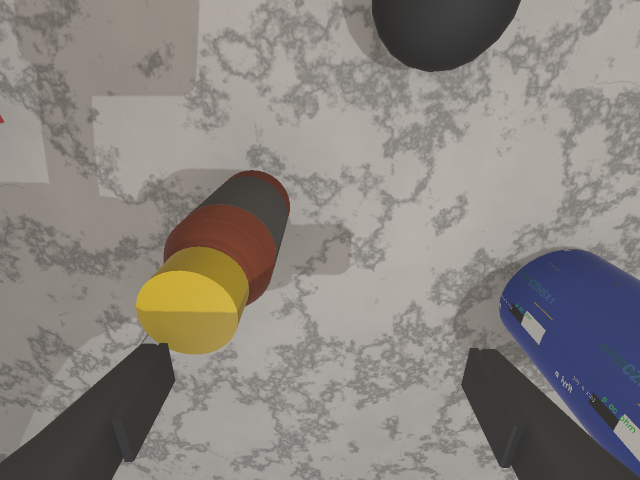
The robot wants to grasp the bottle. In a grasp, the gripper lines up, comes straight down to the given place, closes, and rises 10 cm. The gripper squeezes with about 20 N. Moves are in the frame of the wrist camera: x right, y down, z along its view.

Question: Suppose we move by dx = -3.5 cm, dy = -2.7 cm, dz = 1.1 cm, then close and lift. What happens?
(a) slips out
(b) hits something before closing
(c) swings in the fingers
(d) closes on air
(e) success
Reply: e

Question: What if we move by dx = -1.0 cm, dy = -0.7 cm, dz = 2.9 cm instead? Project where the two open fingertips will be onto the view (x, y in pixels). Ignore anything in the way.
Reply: [179, 315] and [403, 319]

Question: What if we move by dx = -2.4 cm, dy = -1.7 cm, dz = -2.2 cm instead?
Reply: [21, 321] and [398, 327]

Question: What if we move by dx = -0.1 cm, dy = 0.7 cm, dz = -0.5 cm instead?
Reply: [160, 392] and [467, 396]
